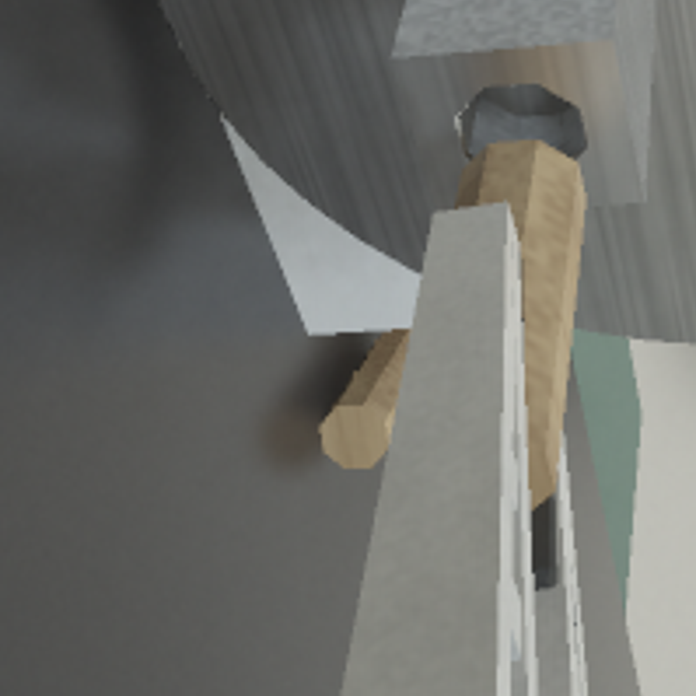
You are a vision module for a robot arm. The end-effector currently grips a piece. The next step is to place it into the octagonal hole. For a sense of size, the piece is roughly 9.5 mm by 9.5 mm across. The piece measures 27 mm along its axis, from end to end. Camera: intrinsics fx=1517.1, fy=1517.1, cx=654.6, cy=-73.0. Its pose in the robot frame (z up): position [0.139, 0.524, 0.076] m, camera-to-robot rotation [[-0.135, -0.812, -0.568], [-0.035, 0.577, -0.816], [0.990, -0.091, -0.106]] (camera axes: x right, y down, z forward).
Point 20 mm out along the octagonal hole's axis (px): [491, 330]
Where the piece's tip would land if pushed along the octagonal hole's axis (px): [527, 160]
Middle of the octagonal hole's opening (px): [521, 132]
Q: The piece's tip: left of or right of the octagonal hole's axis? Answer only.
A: Right
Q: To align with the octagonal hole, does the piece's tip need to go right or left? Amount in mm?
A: 0.8 mm left
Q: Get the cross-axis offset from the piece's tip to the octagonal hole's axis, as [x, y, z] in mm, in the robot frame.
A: [3.1, 0.0, 0.1]
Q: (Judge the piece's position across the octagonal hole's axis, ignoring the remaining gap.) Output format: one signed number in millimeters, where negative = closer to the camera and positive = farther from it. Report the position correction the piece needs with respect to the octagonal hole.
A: -3.0
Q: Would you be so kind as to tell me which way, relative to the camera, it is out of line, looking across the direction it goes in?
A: Away from the camera
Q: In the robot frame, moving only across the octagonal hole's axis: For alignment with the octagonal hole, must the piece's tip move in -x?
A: No
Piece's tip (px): [524, 184]
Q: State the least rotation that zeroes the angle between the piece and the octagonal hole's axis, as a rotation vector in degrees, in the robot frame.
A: [0, 0, 1]
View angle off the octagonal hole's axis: 43°
